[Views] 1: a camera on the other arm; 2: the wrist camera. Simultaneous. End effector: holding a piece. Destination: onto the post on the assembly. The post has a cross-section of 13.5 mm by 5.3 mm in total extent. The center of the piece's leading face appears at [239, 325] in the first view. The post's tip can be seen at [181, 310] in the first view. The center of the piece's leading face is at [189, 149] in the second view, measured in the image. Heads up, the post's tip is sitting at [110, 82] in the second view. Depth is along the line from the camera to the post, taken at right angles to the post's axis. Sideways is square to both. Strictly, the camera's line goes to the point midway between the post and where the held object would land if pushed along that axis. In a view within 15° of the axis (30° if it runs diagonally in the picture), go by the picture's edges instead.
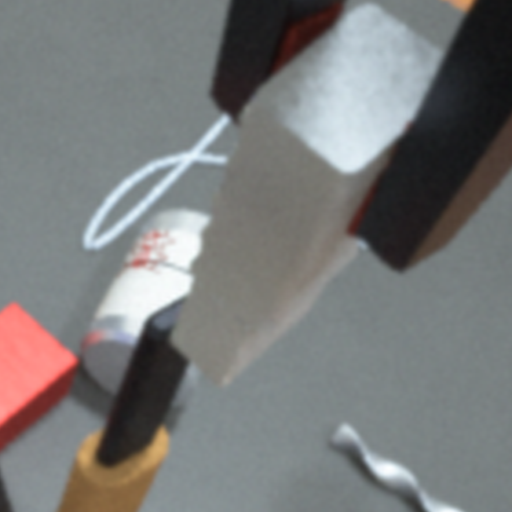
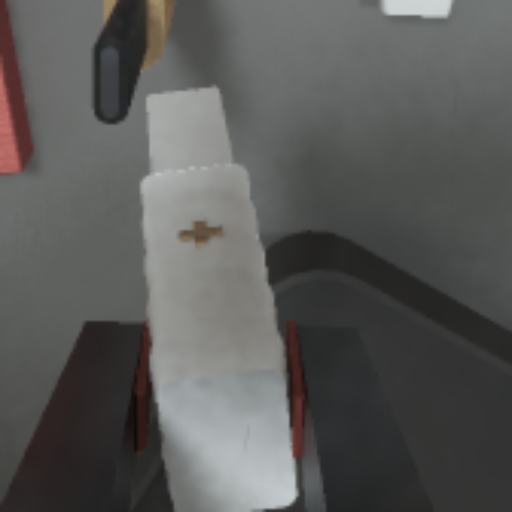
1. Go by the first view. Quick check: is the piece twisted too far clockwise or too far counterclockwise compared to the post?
counterclockwise
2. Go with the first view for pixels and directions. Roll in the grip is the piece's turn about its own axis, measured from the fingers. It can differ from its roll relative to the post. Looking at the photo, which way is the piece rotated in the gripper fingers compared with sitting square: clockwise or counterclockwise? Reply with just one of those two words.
counterclockwise
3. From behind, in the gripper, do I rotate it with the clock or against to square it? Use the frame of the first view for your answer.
with
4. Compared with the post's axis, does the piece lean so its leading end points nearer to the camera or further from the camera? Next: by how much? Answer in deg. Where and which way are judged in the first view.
further, 12°
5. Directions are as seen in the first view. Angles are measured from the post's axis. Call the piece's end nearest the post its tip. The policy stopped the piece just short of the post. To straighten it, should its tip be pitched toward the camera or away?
Its tip should be pitched toward the camera.
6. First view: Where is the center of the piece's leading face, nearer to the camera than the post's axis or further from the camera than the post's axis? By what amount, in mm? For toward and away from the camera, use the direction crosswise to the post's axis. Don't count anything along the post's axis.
nearer, 10.5 mm
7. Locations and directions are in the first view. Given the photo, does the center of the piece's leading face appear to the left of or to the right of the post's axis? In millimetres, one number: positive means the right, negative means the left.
8.3
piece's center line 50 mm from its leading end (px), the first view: [327, 148]
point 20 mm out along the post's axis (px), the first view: [212, 237]
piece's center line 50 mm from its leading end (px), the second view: [218, 370]
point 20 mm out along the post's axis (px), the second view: [96, 117]
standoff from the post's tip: 17.1 mm
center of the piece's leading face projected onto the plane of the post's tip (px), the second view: [193, 117]
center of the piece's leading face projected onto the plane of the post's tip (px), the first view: [209, 383]
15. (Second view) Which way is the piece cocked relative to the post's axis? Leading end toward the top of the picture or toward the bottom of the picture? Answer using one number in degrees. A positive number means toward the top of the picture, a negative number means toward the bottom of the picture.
11
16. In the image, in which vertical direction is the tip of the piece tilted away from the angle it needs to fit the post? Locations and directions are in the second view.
Up
